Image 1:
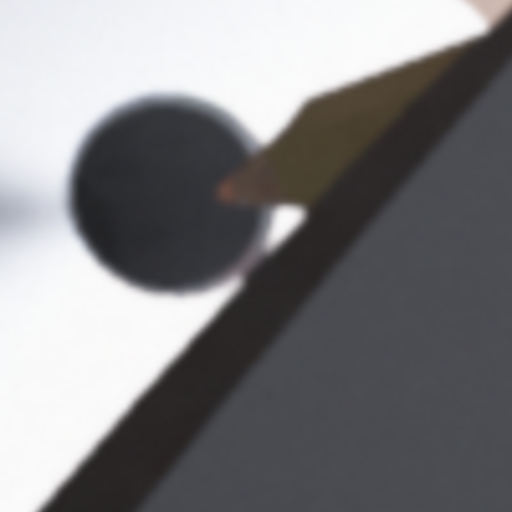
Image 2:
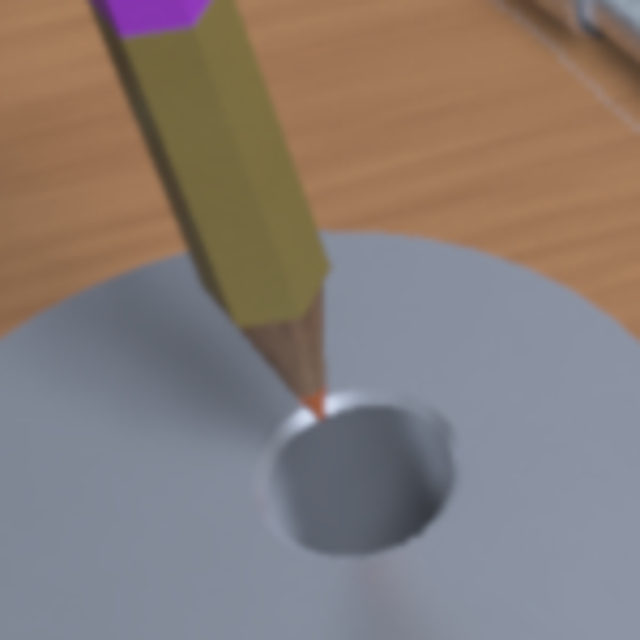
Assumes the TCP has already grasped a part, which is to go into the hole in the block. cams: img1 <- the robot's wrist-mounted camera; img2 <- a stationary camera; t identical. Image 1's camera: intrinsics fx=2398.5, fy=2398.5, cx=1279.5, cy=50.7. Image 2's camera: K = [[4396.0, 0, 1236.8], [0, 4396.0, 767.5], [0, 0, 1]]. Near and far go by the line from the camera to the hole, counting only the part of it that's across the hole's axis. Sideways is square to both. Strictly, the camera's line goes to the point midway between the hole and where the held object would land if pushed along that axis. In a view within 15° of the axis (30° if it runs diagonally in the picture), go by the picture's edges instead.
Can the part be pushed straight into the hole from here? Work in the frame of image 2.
Yes. It's lined up and straight, so guide it straight in.
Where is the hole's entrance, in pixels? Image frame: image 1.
[175, 194]
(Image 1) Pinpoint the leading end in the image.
[224, 193]
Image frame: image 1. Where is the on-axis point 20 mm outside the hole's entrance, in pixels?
[317, 143]
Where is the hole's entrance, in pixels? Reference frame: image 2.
[358, 473]
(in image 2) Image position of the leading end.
[319, 415]
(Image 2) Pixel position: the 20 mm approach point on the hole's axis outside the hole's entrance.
[290, 286]
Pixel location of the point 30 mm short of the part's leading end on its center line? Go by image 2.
[204, 113]
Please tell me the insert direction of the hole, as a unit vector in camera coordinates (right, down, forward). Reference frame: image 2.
[0.04, 0.53, 0.85]
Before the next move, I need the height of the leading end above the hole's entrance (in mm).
8 mm
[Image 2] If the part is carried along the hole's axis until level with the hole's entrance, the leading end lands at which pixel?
[344, 483]
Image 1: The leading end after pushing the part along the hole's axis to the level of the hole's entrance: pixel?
[173, 211]
